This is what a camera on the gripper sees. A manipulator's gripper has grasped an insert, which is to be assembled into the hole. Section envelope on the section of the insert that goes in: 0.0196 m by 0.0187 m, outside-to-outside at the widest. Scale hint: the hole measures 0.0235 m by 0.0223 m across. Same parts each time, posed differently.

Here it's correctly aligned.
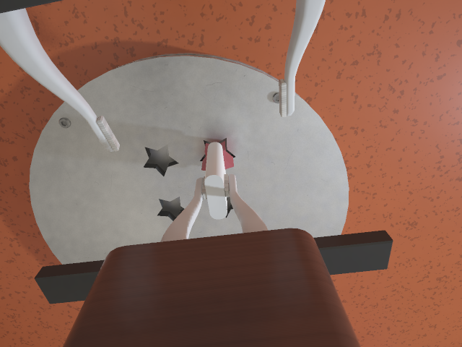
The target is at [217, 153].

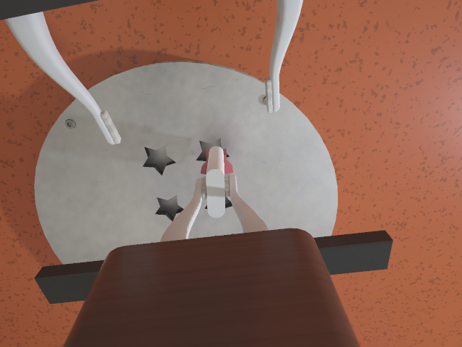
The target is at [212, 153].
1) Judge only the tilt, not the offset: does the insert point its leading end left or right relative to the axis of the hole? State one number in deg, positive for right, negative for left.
0
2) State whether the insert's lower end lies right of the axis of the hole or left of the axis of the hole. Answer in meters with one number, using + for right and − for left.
0.0034
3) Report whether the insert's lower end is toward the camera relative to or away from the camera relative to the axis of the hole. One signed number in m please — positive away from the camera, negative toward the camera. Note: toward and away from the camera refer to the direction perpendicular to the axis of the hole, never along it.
0.0004
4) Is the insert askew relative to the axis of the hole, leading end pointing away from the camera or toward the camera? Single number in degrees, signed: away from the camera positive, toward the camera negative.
4
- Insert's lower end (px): [216, 160]

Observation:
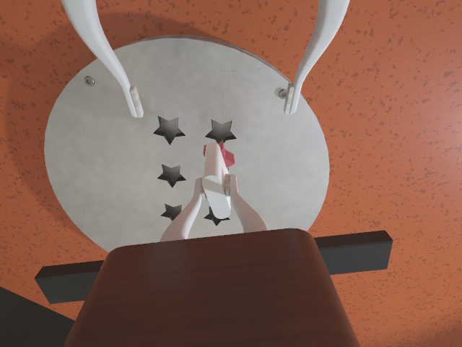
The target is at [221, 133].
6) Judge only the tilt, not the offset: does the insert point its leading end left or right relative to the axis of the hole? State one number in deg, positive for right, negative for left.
-2
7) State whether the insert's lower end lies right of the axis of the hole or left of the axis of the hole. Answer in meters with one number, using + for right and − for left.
-0.0010
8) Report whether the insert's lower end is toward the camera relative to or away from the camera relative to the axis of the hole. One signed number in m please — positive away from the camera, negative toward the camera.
0.0019
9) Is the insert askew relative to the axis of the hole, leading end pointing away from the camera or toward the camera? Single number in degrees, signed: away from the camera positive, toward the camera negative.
5
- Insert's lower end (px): [217, 153]

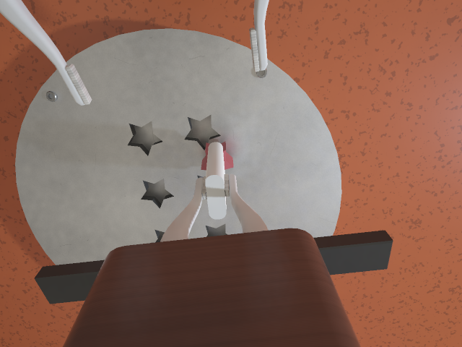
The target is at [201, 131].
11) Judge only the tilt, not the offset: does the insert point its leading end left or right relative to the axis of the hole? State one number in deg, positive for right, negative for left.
-5
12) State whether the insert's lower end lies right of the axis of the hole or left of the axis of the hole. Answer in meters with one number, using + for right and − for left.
0.0135
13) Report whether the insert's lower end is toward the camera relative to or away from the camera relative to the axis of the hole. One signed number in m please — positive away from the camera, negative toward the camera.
0.0098
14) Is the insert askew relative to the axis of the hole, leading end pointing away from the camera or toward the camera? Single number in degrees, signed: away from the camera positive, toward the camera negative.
-5
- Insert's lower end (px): [217, 153]

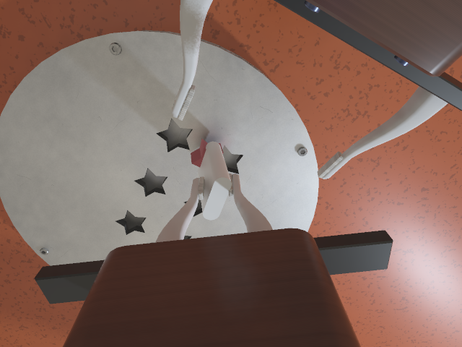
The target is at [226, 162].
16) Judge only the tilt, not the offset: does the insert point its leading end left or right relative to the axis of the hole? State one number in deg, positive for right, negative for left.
-8
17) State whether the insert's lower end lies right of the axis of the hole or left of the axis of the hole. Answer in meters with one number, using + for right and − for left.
-0.0129
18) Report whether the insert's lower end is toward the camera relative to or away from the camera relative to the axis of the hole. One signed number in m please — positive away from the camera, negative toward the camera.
-0.0094
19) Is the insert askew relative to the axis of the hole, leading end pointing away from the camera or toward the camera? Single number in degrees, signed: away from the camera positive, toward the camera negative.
-2
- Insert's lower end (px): [207, 151]
